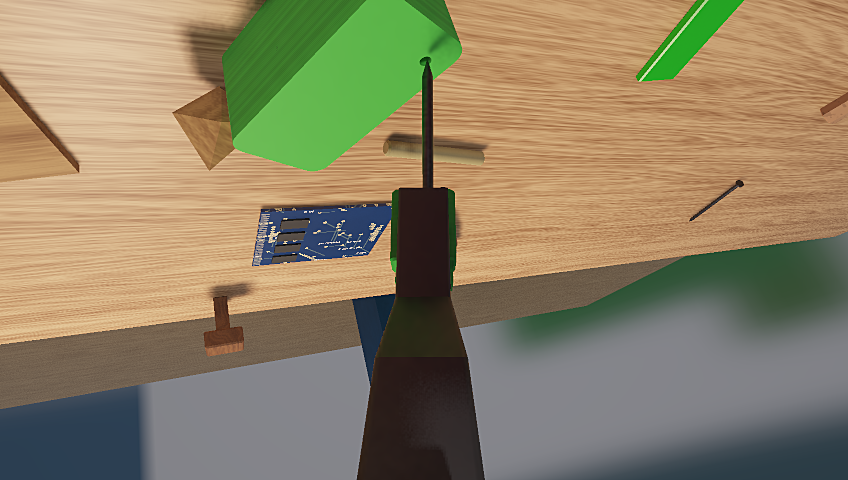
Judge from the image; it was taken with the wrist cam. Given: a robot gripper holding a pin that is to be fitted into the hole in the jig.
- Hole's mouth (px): (425, 61)
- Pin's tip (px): (427, 60)
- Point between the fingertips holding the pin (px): (424, 213)
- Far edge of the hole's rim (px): (426, 65)
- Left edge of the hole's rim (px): (419, 63)
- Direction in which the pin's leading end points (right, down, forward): [0.00, -0.99, 0.11]
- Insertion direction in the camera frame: [-0.25, -0.90, 0.37]
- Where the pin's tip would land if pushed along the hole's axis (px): (426, 56)
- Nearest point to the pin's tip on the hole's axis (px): (426, 65)
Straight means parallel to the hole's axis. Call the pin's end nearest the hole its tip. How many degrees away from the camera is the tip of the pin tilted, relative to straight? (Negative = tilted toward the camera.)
-13°
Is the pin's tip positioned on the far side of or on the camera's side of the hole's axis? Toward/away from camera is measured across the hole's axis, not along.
Camera's side
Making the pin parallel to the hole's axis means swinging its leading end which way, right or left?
Left
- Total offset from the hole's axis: 1.5 mm
